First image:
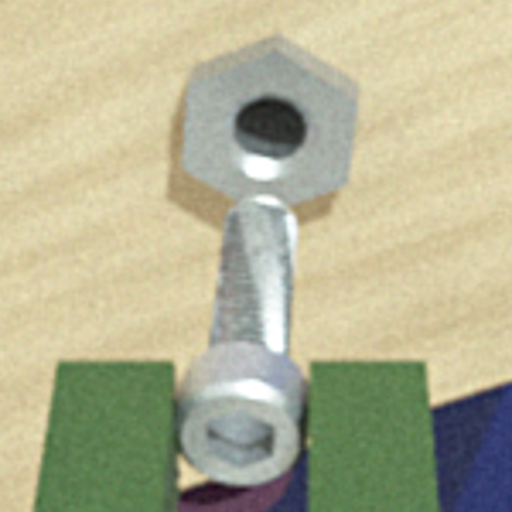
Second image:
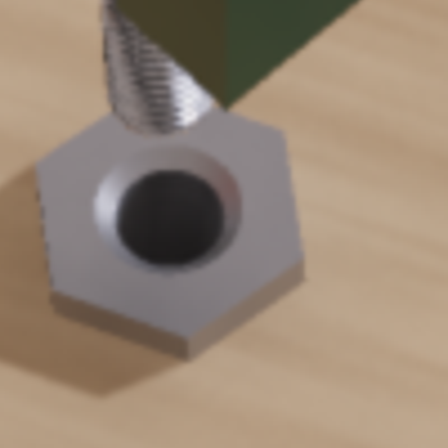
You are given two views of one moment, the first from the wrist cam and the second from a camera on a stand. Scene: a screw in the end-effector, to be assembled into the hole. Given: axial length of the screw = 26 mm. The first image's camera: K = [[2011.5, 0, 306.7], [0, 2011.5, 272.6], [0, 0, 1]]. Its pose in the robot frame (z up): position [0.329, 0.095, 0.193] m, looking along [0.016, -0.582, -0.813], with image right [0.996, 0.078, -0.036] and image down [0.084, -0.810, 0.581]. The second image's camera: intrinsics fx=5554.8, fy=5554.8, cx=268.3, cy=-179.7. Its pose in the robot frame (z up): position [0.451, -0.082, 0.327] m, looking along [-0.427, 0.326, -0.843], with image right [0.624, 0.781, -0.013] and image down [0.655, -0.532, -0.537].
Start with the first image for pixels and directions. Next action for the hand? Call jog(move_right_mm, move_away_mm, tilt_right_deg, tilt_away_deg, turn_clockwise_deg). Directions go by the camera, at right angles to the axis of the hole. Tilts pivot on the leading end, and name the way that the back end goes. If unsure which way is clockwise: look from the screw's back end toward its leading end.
jog(0.0, -0.1, 0, 0, 0)
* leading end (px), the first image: (260, 226)
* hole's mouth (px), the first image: (269, 135)
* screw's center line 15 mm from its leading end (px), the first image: (249, 341)
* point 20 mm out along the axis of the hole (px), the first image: (255, 272)
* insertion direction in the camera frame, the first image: [0.04, -0.58, 0.81]
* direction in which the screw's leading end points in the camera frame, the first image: [0.04, -0.58, 0.81]
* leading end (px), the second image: (160, 93)
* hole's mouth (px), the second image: (169, 209)
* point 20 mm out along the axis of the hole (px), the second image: (158, 31)
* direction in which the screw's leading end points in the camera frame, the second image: [0.01, 0.54, 0.84]
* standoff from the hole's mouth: 13.5 mm
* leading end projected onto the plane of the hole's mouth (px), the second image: (167, 211)
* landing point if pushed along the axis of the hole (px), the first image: (269, 136)
